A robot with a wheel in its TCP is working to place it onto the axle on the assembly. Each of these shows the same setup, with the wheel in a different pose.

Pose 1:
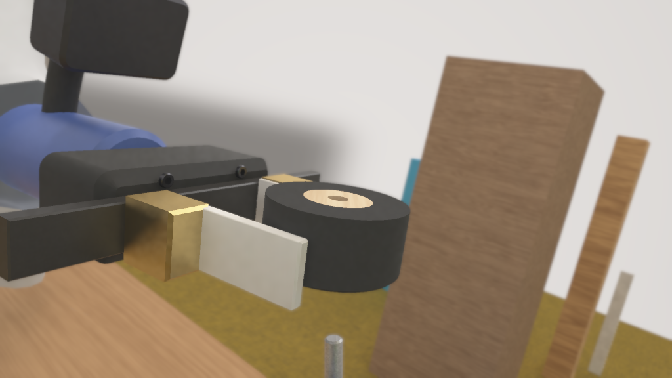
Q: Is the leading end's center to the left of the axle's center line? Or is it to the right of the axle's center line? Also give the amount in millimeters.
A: left, 1.3 mm
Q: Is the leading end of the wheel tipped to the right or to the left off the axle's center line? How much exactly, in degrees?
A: left, 7 deg
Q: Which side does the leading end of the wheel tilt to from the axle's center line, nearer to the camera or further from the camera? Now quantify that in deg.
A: further, 4 deg
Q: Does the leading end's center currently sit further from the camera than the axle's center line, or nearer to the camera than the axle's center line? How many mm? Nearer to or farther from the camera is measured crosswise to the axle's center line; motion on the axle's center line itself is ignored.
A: nearer, 1.9 mm
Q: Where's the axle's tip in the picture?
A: (333, 338)
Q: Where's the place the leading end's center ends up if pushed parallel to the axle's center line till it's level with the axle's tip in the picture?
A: (329, 341)

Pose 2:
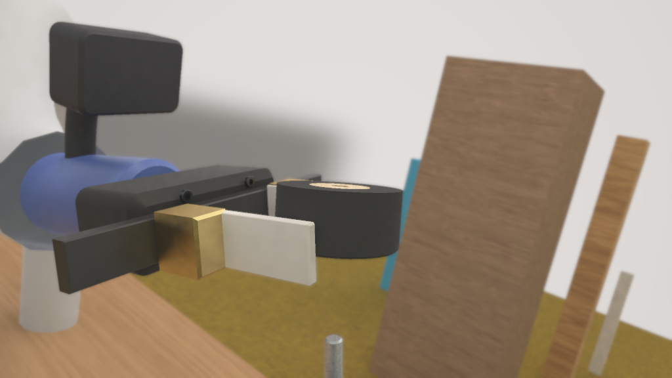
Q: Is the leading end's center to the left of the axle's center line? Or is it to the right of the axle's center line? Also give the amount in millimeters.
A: right, 0.8 mm
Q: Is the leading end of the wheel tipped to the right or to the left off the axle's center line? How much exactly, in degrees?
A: left, 4 deg
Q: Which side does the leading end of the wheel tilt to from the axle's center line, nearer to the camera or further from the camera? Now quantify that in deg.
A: nearer, 4 deg
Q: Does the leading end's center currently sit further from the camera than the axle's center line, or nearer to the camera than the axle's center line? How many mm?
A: further, 16.2 mm
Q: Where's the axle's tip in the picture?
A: (333, 338)
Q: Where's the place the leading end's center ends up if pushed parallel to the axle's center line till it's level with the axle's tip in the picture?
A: (336, 316)

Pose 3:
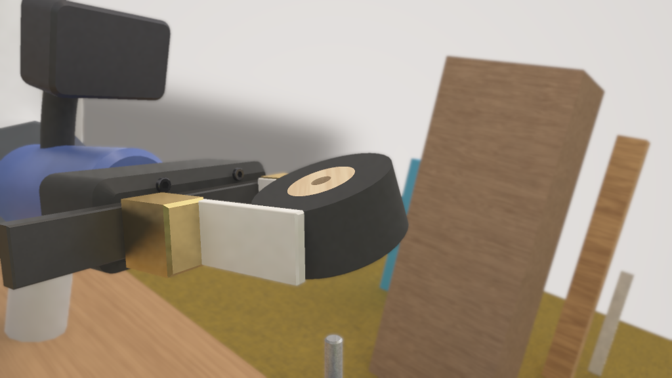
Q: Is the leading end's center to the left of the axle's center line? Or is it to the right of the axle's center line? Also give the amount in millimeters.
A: right, 2.2 mm
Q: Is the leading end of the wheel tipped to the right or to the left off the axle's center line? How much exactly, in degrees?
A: right, 17 deg
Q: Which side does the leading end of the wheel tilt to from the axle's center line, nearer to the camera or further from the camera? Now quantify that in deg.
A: further, 11 deg
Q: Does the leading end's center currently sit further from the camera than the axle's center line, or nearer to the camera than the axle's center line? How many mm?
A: 0.0 mm
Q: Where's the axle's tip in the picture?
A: (333, 338)
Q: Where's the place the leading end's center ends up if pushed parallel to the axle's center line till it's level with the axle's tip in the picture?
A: (340, 338)

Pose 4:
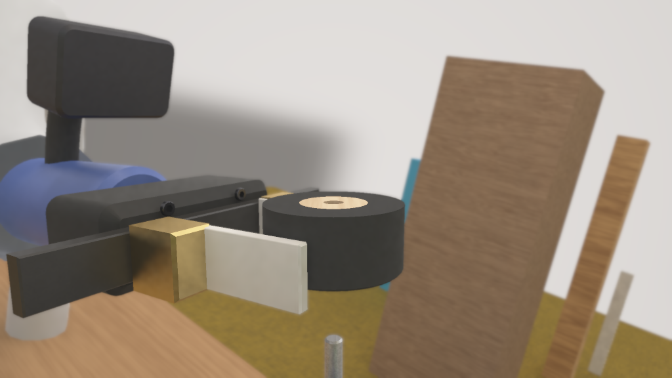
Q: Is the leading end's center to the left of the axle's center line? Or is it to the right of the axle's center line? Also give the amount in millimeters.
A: 0.0 mm
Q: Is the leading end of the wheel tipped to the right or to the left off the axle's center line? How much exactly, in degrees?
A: 0 deg
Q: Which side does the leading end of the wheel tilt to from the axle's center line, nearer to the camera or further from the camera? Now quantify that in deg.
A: 0 deg
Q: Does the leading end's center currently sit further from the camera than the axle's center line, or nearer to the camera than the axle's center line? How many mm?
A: 0.0 mm
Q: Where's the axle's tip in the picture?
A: (333, 338)
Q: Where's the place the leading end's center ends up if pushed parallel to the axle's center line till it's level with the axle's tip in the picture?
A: (333, 338)

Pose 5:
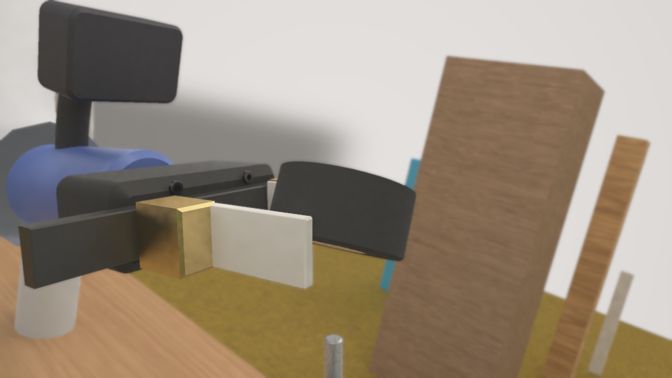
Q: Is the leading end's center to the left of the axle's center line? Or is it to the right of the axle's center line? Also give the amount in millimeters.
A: 0.0 mm
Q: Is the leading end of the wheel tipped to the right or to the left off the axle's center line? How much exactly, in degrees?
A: left, 13 deg
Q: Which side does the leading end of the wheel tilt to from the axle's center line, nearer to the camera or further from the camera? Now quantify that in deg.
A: nearer, 18 deg
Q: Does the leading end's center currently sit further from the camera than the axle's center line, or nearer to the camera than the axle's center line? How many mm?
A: nearer, 1.3 mm
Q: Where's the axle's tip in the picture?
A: (333, 338)
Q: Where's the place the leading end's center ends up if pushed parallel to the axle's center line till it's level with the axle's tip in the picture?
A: (333, 339)

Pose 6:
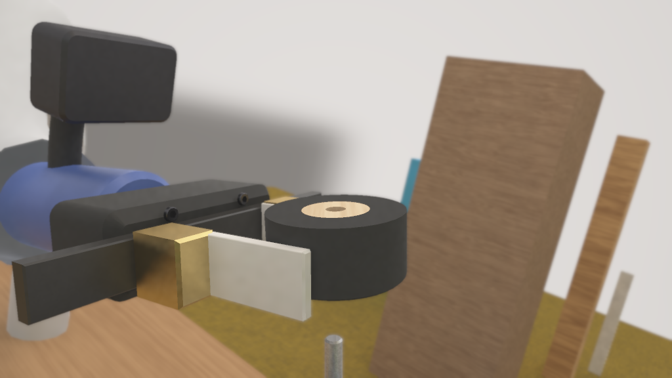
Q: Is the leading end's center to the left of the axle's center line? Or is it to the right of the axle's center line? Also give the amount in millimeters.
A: right, 1.2 mm
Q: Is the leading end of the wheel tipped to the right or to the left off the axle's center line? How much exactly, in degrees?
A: right, 2 deg
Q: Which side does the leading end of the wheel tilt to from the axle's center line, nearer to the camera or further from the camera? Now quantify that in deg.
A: further, 2 deg
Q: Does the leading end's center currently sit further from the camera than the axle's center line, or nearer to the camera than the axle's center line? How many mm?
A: further, 0.5 mm
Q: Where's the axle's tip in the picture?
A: (333, 338)
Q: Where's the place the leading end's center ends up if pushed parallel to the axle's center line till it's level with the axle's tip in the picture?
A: (337, 337)
